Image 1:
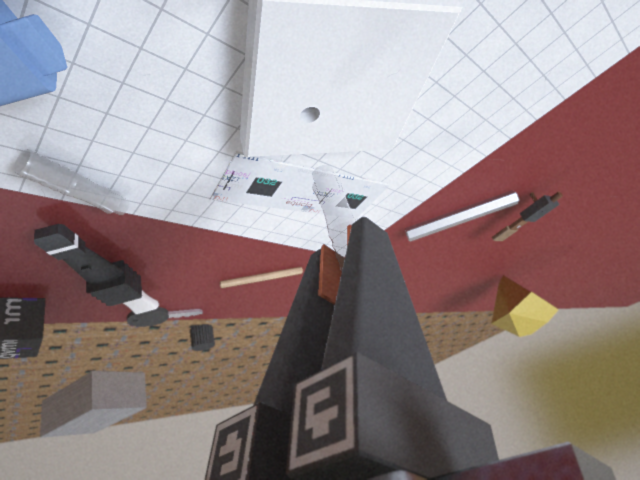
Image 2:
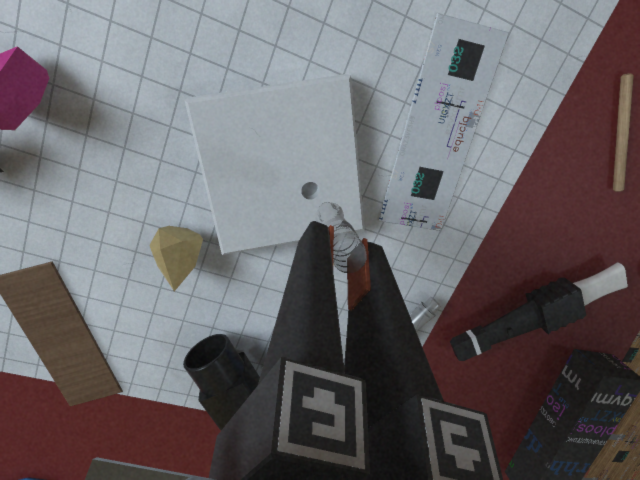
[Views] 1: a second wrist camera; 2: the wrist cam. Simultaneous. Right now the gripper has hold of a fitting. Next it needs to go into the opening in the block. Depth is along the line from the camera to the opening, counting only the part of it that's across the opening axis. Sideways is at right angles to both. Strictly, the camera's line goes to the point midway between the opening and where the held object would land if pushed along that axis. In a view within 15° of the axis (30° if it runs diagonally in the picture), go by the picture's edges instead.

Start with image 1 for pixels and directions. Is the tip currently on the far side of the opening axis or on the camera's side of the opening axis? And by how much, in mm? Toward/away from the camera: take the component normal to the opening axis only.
2.3 mm to the far side
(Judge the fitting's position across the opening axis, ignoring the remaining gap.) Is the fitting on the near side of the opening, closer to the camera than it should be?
No
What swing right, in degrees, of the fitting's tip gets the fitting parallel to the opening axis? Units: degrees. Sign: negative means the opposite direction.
2
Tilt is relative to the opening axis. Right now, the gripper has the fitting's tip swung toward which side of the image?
Left
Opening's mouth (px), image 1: (309, 115)
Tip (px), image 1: (322, 171)
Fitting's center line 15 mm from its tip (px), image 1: (334, 205)
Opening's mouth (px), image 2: (310, 190)
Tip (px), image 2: (327, 211)
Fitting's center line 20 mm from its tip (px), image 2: (336, 229)
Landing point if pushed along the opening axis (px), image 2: (317, 192)
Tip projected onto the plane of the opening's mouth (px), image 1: (305, 121)
